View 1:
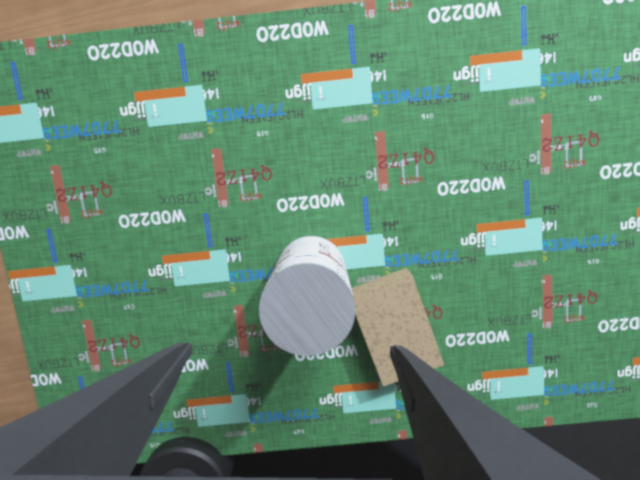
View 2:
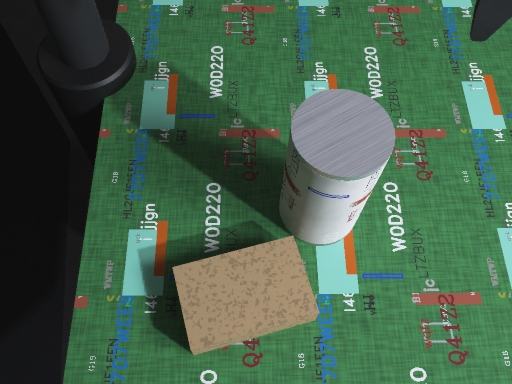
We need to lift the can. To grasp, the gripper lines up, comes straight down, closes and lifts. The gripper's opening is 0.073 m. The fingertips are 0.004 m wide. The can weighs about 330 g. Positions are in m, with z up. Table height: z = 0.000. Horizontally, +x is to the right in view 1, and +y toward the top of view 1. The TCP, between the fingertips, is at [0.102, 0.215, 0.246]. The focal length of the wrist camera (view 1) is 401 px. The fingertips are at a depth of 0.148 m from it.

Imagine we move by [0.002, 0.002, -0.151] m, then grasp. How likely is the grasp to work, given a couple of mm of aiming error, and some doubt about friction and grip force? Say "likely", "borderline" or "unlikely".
unlikely

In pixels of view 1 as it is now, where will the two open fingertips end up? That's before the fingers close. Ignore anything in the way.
[259, 257] and [357, 258]

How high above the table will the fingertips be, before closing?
0.095 m

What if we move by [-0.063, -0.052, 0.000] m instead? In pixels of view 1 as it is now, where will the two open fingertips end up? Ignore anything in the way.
[38, 472] and [225, 474]

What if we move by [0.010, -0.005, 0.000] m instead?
[219, 359] and [415, 362]

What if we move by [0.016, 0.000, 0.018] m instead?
[224, 371] and [448, 374]

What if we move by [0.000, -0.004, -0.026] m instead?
[212, 330] and [379, 332]
